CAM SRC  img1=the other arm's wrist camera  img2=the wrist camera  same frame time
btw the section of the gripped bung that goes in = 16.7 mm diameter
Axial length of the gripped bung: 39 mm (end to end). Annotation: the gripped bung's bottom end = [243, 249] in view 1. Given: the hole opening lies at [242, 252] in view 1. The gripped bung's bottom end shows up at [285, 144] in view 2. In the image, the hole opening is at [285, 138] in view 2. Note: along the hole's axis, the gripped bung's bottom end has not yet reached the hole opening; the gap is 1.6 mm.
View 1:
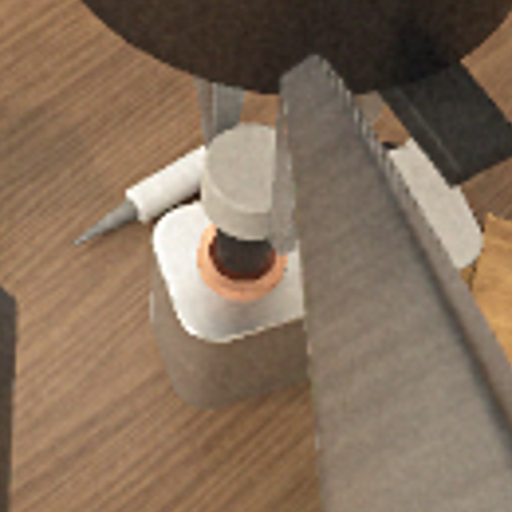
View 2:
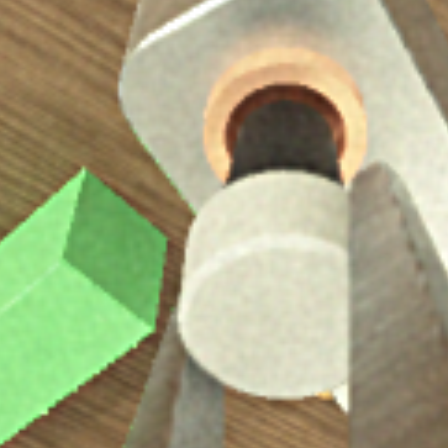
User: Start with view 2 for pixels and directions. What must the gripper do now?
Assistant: It's lined up and straight, so slide it straight in.
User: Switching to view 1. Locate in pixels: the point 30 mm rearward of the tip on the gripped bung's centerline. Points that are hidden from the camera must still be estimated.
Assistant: [252, 186]
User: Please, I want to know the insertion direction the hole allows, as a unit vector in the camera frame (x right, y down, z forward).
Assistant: [0.03, 0.42, 0.90]
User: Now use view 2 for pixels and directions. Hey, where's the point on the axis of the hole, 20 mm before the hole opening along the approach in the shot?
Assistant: [285, 221]
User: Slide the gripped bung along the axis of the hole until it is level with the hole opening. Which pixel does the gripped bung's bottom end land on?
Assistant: [285, 138]
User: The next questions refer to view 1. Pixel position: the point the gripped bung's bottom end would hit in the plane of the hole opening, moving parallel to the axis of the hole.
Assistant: [242, 252]
